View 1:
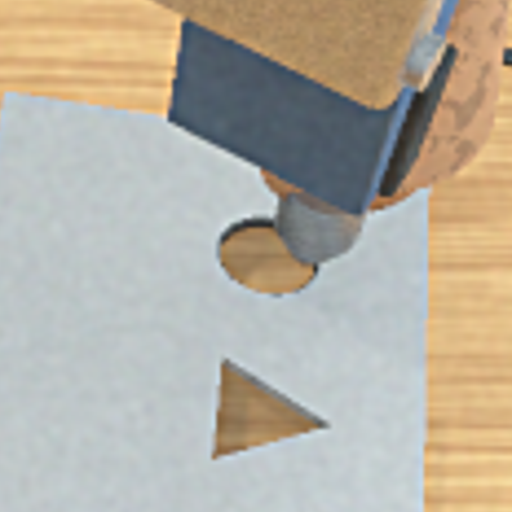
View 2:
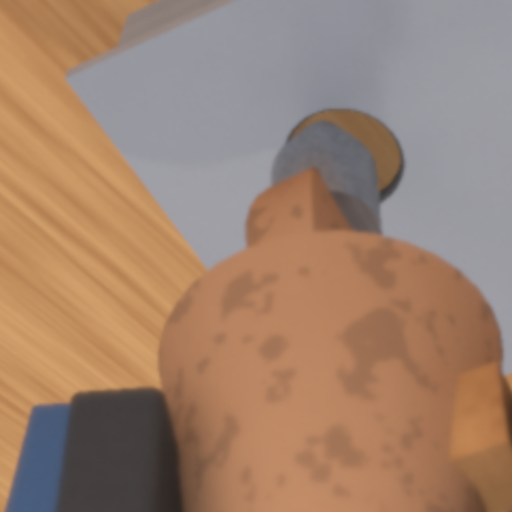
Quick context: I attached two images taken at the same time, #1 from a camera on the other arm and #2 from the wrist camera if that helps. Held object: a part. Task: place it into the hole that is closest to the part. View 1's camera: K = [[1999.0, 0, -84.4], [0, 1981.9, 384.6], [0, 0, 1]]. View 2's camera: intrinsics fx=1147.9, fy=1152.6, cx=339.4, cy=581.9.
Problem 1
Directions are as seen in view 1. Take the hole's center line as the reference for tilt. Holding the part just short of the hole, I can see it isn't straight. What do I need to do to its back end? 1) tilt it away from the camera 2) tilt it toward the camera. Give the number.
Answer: 1
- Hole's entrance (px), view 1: (268,255)
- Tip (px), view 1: (308,249)
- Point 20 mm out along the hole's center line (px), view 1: (302,141)
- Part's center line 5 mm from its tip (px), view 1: (316,226)
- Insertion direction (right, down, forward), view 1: [-0.05, 0.60, 0.80]
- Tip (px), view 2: (322,141)
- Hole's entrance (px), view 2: (343,162)
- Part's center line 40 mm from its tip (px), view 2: (334,447)
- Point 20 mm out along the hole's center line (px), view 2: (324,300)
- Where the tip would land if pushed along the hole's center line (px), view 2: (325,127)
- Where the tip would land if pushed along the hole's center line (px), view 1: (304,261)
